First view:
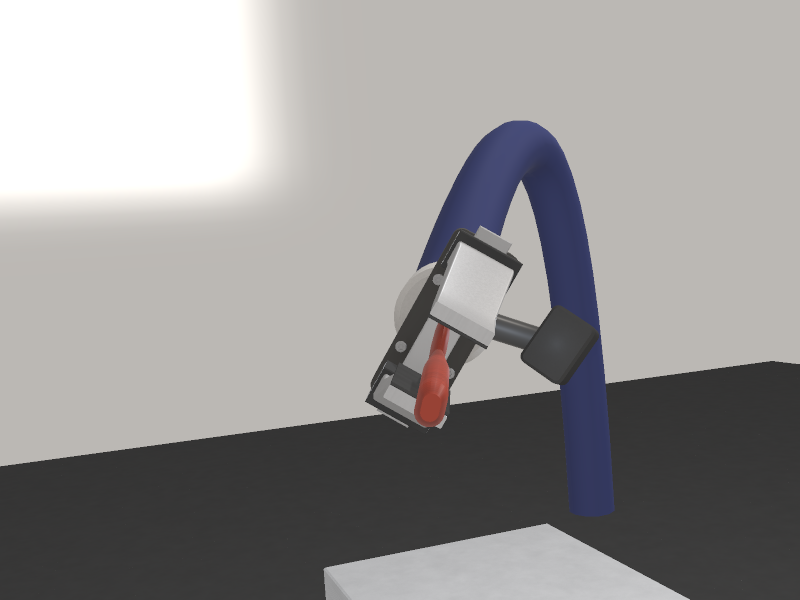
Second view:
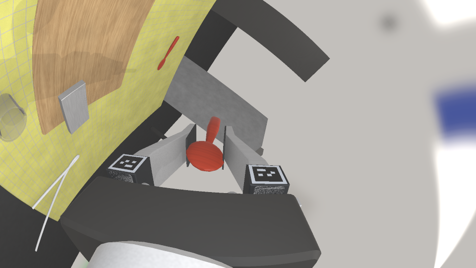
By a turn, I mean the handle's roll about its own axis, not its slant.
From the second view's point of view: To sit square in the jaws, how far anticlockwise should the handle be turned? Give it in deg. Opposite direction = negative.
+16

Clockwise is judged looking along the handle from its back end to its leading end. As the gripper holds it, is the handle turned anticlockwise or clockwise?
Clockwise

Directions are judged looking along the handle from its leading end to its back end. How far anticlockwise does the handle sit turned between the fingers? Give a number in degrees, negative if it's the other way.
+16

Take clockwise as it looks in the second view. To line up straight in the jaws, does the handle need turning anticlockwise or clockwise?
Anticlockwise
